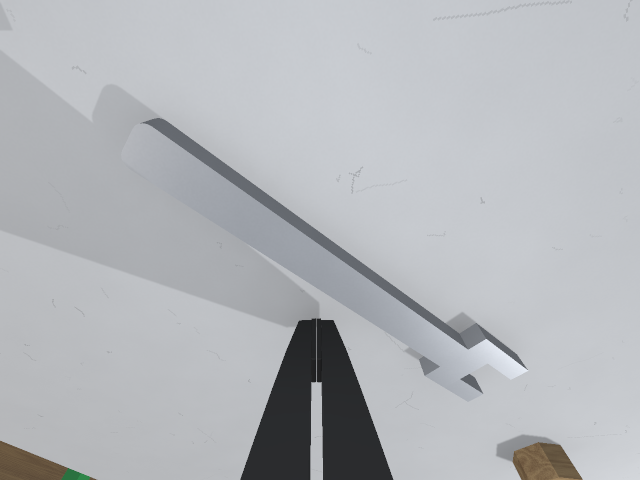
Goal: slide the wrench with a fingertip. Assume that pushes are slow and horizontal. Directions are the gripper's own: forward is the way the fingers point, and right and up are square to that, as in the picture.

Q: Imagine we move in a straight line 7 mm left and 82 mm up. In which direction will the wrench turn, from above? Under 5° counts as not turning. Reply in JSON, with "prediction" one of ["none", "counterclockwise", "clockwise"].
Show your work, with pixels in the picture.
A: The push goes from [316, 329] to [293, 140].
In the picture, it goes mostly up.
The center of mass is at [378, 301].
The push's line passes left of the center of mass.
Pushing up, left of the center of mass, turns it clockwise.
Answer: {"prediction": "clockwise"}
